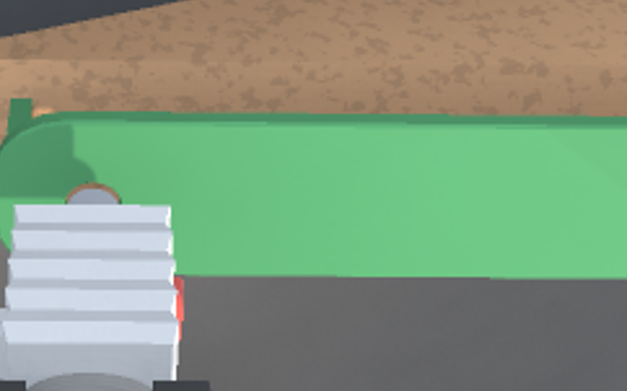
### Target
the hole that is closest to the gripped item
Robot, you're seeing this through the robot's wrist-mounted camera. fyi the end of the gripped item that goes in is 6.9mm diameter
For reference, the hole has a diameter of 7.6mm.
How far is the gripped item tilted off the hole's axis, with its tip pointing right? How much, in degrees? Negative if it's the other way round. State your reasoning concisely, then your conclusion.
Tip at (92, 208)
20 mm back along its center line: (91, 320)
If it were straight, that would be at (91, 320)
The difference has a component of 0.0 px right
At about 8.61 px/mm, that's 0.0 / 8.61 = 0.0 mm
Its back end leans asin(0.0 / 20) = 0° that way
Answer: 0
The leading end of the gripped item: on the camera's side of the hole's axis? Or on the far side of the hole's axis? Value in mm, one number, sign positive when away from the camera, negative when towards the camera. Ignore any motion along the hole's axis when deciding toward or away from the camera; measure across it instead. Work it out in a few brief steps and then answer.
Tip at (92, 208), hole at (92, 205)
Gap along the axis ≈ 3.3 mm
Pushed straight in, it lands at (93, 192)
Its miss has a component of 13.9 px towards the camera
Scale that way ≈ 5.83 px/mm
Offset = 13.9 / 5.83 = 2.4 mm
Answer: -2.4
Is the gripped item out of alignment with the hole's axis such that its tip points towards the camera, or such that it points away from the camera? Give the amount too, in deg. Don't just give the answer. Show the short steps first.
Tip at (92, 208)
20 mm back along its center line: (91, 320)
If it were straight, that would be at (91, 320)
The difference has a component of 0.0 px away from the camera
At about 6.27 px/mm, that's 0.0 / 6.27 = 0.0 mm
Its back end leans asin(0.0 / 20) = 0° that way
Answer: 0°
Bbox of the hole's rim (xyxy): [64, 184, 120, 227]
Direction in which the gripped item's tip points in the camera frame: [0.00, -0.51, 0.86]
